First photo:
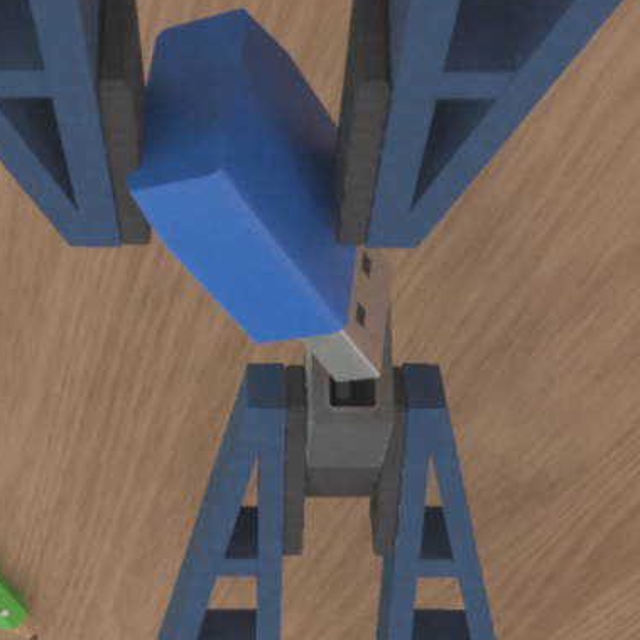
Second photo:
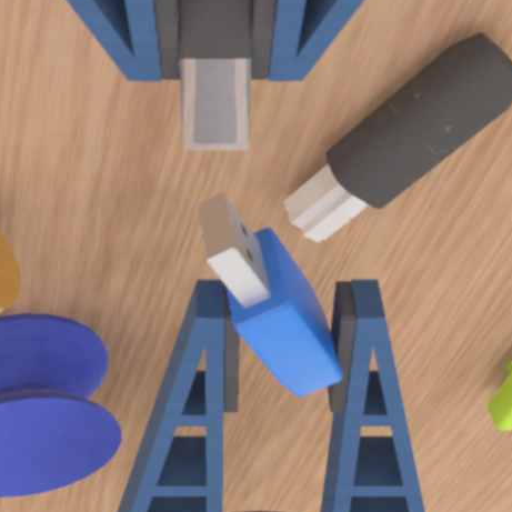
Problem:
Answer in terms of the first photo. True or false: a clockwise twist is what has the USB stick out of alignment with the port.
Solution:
True
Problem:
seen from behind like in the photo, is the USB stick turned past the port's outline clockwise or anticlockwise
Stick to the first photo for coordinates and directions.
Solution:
clockwise
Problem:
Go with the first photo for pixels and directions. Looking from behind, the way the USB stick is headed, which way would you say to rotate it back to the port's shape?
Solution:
Counterclockwise.
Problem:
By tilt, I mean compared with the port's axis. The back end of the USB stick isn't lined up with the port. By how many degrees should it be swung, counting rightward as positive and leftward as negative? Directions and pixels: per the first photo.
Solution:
+28°
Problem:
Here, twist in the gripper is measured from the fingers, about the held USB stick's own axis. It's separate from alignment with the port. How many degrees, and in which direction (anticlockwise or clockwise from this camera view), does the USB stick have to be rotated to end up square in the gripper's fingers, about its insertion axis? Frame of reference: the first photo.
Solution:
8°, anticlockwise
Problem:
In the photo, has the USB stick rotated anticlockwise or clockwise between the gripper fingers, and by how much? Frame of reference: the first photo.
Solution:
It has rotated 8° clockwise between the fingers.
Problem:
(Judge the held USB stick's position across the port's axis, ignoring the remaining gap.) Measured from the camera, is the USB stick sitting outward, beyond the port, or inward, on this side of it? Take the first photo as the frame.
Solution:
Inward
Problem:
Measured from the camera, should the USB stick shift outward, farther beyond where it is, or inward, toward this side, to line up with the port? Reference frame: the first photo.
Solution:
Outward
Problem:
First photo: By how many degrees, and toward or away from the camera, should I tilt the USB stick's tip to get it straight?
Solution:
2 degrees, away from the camera.
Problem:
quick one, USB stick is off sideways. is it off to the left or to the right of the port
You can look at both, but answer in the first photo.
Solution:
to the right
